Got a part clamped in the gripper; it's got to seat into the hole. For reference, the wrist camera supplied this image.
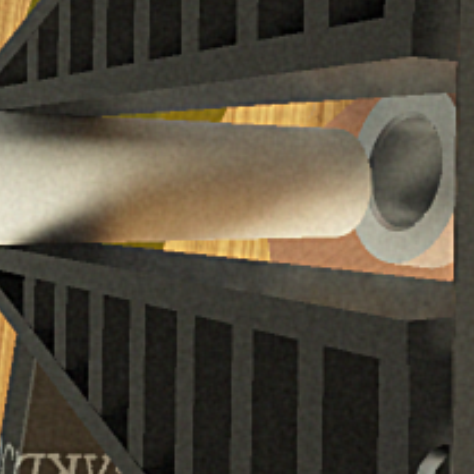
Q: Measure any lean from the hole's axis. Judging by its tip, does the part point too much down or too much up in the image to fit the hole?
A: up
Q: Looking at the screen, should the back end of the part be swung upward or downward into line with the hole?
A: upward
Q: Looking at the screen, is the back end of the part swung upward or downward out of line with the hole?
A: downward
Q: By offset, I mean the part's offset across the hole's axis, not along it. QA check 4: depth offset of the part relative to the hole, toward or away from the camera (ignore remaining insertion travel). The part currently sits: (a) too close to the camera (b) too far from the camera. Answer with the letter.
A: b
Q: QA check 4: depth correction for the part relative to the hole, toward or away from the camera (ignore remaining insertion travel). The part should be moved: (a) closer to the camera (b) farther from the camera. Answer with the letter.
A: a
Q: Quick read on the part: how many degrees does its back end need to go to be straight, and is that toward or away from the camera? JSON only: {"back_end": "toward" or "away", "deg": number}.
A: {"back_end": "away", "deg": 7.4}
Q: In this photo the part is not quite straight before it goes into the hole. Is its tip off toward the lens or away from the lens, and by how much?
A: Away from the lens, 7.4°
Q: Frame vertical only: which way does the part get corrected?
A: Toward the top
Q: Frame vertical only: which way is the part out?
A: Toward the bottom
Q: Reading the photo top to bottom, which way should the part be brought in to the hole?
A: Toward the top
